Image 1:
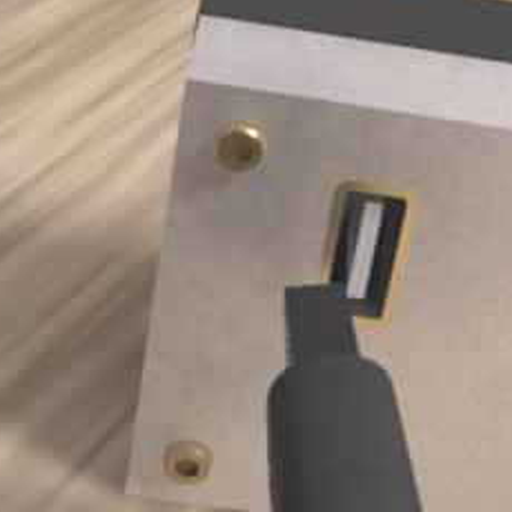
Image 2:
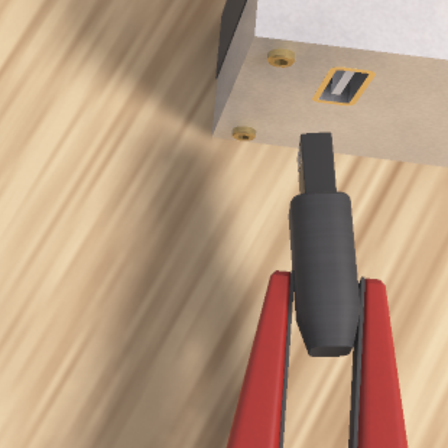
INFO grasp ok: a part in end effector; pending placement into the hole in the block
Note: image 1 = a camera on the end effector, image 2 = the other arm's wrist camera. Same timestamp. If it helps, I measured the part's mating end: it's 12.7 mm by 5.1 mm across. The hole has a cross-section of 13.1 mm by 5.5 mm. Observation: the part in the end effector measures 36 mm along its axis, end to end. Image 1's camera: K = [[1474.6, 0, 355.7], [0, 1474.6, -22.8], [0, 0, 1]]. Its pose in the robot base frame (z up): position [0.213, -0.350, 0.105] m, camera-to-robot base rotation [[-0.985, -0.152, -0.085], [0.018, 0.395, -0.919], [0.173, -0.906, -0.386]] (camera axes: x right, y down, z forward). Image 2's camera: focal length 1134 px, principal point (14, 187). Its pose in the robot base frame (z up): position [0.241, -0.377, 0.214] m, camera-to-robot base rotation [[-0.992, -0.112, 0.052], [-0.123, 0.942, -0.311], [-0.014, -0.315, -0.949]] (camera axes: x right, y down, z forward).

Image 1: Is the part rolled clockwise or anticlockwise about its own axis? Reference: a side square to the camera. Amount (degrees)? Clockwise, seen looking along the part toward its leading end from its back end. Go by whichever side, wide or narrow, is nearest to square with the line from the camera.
Clockwise, 7°
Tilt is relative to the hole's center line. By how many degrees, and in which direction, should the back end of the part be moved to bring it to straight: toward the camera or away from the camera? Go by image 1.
2°, toward the camera
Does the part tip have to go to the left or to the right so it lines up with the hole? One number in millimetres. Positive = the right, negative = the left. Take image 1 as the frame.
4.2
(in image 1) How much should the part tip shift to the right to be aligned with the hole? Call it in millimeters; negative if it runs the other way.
4.2
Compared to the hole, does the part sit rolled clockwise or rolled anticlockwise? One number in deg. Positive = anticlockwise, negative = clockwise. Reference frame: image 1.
10
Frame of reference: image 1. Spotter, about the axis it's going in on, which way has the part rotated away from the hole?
Counterclockwise
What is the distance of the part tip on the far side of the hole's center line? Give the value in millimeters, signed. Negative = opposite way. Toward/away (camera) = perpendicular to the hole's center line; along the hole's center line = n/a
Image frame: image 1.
1.9
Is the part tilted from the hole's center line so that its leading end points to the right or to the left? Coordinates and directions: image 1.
Left
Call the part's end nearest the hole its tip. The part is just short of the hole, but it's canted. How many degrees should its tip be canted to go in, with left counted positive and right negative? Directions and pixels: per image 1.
-8°
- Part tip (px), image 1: (315, 345)
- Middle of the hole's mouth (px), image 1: (364, 256)
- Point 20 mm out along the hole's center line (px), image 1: (366, 402)
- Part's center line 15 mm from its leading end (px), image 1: (336, 474)
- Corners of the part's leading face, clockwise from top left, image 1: (282, 285), (345, 280), (345, 402), (285, 407)
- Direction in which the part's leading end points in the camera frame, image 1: [-0.13, -0.42, 0.90]
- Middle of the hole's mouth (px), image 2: (342, 86)
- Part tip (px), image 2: (313, 145)
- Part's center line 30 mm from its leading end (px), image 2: (327, 315)
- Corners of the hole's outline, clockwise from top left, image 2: (336, 69), (369, 73), (348, 103), (317, 99)
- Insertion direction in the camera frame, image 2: [0.14, -0.94, 0.31]
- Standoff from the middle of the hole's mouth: 10.5 mm
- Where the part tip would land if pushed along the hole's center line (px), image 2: (317, 89)
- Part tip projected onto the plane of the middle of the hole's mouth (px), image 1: (318, 273)
